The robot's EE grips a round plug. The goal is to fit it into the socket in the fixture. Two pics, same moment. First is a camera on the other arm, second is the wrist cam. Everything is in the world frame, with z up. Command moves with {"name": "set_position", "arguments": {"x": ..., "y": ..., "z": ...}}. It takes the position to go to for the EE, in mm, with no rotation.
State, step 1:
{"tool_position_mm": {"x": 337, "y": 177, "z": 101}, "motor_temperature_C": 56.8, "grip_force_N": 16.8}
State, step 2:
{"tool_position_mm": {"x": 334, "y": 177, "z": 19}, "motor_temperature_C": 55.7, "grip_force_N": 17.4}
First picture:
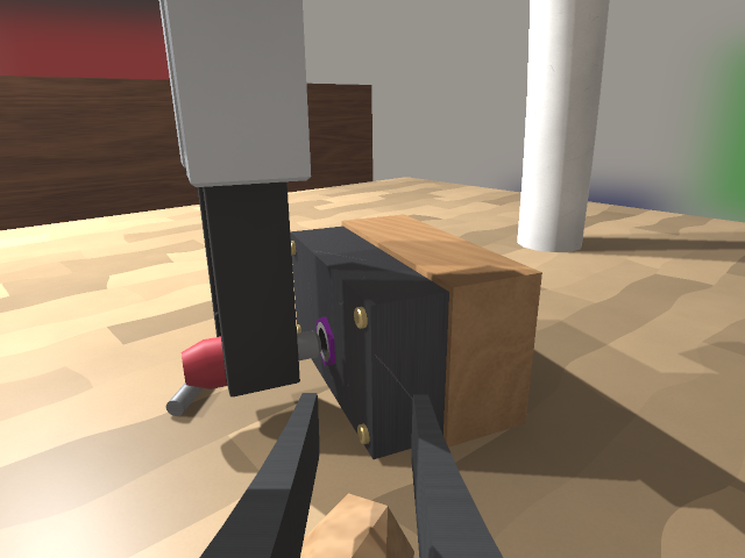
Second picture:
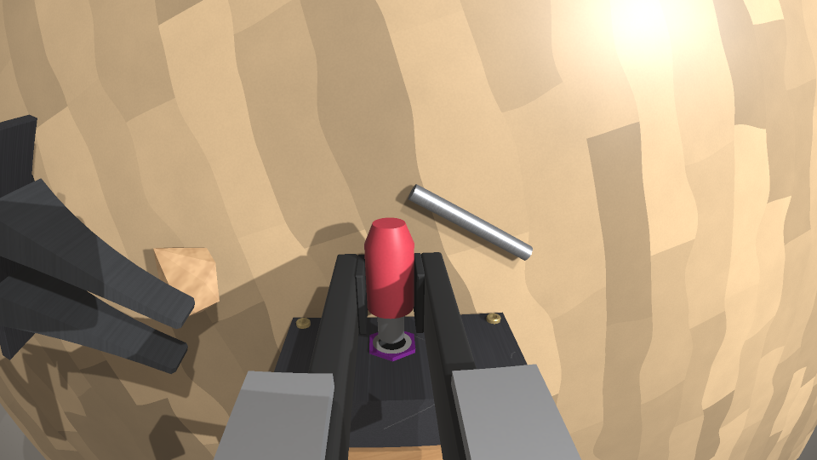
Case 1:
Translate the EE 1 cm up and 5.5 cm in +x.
{"name": "set_position", "arguments": {"x": 389, "y": 177, "z": 29}}
